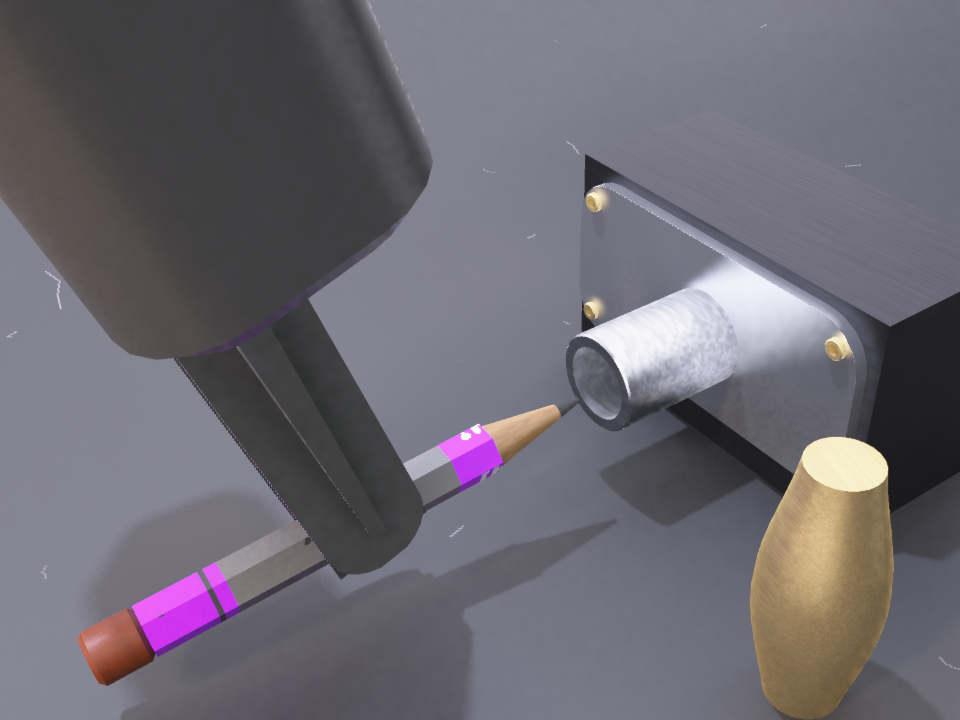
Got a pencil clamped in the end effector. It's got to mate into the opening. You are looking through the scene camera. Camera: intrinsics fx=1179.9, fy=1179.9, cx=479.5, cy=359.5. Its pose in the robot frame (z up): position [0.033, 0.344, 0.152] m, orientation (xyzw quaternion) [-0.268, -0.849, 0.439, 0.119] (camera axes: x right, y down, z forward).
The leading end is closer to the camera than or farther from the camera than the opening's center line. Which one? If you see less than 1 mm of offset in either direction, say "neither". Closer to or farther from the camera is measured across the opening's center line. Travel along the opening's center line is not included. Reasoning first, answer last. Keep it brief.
Leading end at [578, 399], opening at [596, 383]
Gap along the axis ≈ 7.3 mm
Pushed straight in, it lands at [605, 387]
Its miss has a component of 7.1 px closer to the camera
Scale that way ≈ 2.46 px/mm
Offset = 7.1 / 2.46 = 2.9 mm
Answer: Closer

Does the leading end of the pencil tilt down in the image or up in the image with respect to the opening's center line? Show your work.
Leading end at [578, 399]
50 mm back along its center line: [364, 514]
If it were straight, that would be at [365, 497]
The difference has a component of 14.6 px down in the image
At about 5.31 px/mm, that's 14.6 / 5.31 = 2.7 mm
Its back end leans asin(2.7 / 50) = 3° that way, so its leading end points up in the image
Answer: Up

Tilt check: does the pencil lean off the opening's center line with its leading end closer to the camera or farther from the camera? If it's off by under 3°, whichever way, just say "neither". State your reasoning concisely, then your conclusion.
If it were straight, the pencil would be seen about 60° from end-on
It's seen about 68° from end-on
Its back end leans 68 - 60 = 8° farther from the camera, so its leading end points closer to the camera
Answer: Closer

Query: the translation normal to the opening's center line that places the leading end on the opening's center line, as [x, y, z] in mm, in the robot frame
[0.0, -3.1, -0.9]

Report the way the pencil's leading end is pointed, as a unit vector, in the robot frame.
[-0.99, 0.05, 0.13]

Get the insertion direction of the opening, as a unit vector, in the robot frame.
[-1.00, 0.00, 0.00]

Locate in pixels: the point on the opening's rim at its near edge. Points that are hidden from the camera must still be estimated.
[614, 374]

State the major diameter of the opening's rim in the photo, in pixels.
77

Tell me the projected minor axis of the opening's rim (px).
40

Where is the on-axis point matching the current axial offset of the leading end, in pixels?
[568, 396]
